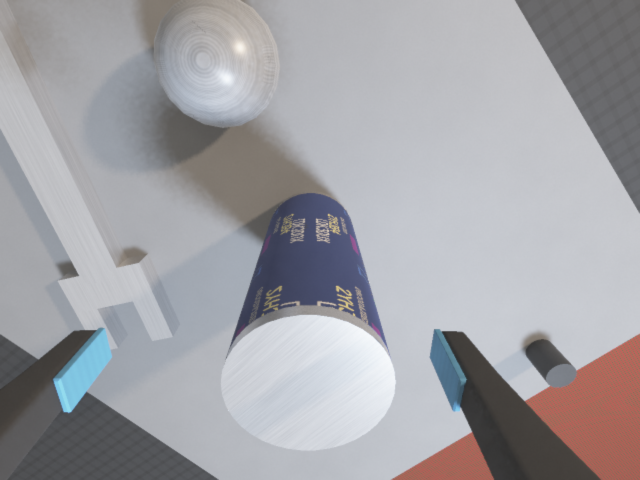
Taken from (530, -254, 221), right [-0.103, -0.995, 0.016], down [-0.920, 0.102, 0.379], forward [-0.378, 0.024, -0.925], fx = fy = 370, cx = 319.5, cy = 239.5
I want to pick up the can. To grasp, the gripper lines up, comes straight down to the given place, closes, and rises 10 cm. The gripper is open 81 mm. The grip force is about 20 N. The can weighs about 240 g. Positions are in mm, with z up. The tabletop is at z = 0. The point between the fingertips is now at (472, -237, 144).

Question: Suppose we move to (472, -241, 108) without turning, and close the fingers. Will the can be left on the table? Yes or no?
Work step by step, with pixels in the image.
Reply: Open fingertips: (174, 274) and (411, 275)
Their height above the table: 108 mm
Way in: clear.
The fingers overlap it by 26 mm from their tips.
They meet a corner or a slope.
That's too steep for friction to hold.
Answer: Yes

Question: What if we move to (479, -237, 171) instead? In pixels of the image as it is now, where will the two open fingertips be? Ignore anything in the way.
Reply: (20, 403) and (474, 403)

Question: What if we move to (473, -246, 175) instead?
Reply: (66, 447) and (530, 445)

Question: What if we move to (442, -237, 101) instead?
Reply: (190, 335) and (398, 336)

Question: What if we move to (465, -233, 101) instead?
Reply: (163, 284) and (384, 285)

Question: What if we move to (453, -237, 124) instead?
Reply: (160, 350) and (412, 350)

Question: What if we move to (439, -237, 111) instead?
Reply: (184, 358) and (404, 359)
